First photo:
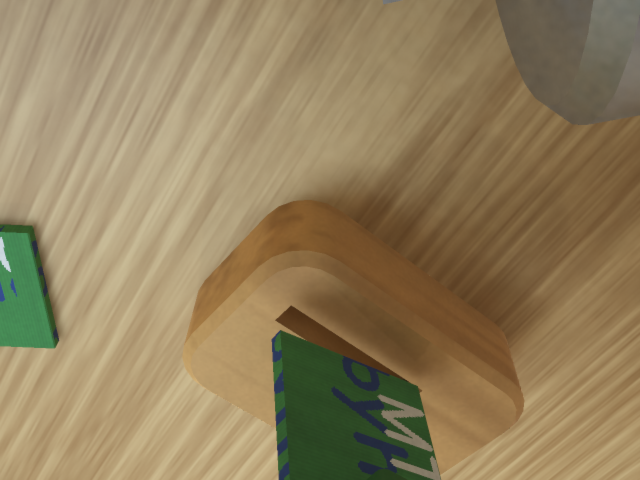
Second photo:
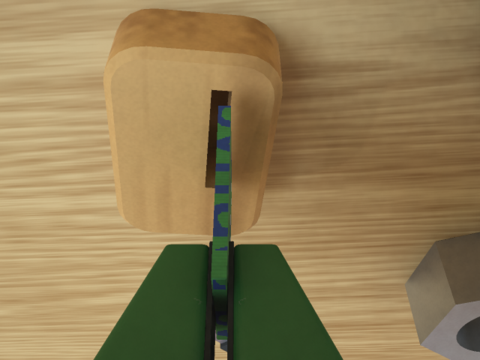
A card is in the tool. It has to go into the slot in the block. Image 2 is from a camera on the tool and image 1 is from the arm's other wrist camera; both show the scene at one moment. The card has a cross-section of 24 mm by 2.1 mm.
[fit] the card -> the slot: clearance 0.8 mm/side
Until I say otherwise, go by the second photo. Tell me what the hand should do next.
Tilt the card's back end 8.2° nearer to the camera, pivoting on its leading end. Turn it 5.0° clockwise, as seen from its back end. Move the card 1.7 mm to the left and 2.1 mm further from the camera. Then guide it straight in.
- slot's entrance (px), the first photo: (351, 356)
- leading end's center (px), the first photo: (347, 362)
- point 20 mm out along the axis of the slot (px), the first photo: (354, 471)
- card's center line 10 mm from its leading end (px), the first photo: (357, 422)
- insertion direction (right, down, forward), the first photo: [0.03, -0.56, 0.83]
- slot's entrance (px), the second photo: (217, 143)
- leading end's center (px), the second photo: (225, 149)
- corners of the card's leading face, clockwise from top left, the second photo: (218, 104), (230, 104), (231, 186), (221, 186)
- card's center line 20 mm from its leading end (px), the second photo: (223, 243)
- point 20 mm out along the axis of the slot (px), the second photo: (213, 223)
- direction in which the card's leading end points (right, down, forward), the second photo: [0.01, -0.81, 0.59]
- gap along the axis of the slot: 3.9 mm
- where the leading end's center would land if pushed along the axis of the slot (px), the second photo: (226, 135)
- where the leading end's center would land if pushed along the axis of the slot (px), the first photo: (347, 343)

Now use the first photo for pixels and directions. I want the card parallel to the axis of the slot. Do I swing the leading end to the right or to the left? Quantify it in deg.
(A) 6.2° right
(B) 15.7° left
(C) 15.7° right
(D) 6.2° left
A

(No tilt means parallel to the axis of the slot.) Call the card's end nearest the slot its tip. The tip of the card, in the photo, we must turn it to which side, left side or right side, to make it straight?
right
